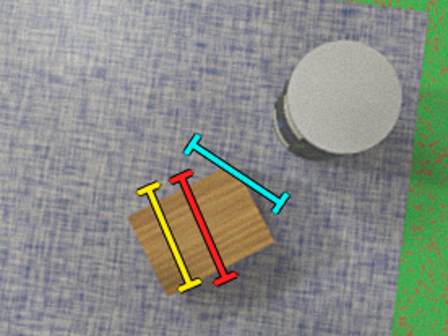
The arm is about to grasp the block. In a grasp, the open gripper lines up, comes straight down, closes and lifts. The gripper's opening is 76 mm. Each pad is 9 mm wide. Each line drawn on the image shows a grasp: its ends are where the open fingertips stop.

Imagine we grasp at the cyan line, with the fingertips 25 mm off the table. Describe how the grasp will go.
It slips out as the fingers close.
